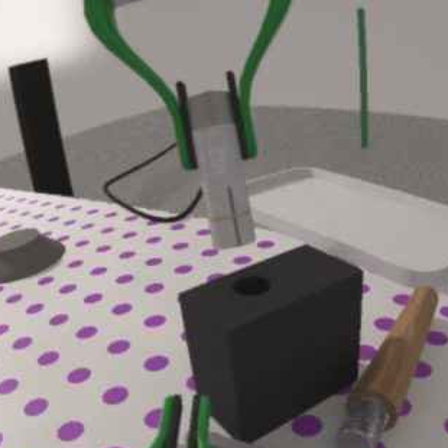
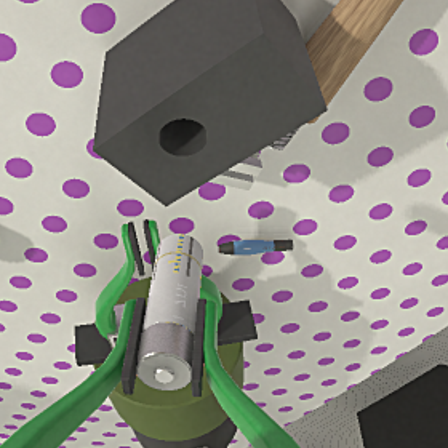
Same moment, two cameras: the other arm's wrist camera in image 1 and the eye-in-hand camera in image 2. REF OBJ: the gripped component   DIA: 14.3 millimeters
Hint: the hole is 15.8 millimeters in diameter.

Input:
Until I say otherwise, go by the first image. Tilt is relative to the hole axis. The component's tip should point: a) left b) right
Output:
a
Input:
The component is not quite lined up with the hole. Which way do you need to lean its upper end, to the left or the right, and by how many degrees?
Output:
To the right, 5°
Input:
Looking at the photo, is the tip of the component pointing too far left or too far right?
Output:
It's pointing too far right.
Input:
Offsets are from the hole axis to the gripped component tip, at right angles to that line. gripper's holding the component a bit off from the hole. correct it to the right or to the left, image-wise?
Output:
to the right
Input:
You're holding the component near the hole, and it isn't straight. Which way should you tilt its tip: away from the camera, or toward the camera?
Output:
away
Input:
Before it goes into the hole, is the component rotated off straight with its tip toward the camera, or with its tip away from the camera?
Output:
It's rotated with its tip toward the camera.
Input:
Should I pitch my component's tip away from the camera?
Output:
Yes.
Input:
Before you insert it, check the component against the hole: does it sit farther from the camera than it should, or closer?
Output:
Closer
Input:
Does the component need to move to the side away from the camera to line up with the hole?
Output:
Yes
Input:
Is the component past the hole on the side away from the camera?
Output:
No
